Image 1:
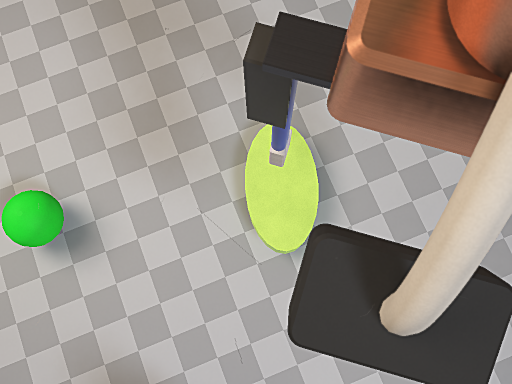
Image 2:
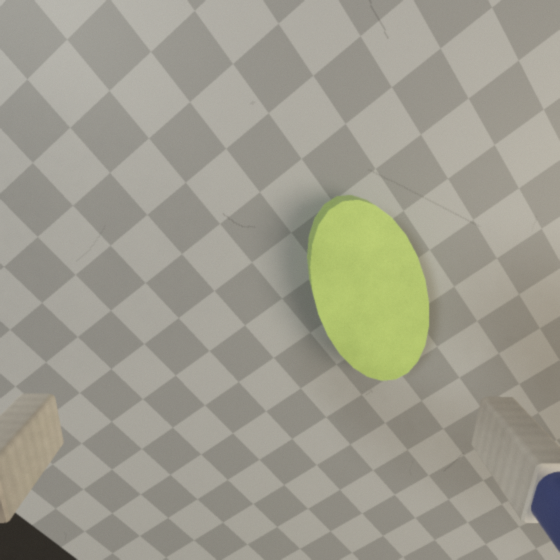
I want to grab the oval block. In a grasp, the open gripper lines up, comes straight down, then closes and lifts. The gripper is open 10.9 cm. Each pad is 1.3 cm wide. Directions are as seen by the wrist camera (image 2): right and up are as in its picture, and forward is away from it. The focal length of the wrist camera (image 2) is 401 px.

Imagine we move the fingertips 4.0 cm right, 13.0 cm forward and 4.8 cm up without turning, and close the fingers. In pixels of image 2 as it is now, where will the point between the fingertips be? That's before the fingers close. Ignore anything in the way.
(344, 260)

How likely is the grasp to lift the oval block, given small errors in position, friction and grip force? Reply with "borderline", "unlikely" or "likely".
likely

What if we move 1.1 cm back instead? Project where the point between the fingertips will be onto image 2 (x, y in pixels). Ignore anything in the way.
(268, 436)

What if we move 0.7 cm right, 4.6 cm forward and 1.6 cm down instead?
(291, 419)

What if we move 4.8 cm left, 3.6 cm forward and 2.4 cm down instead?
(137, 453)

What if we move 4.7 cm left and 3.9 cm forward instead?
(141, 382)
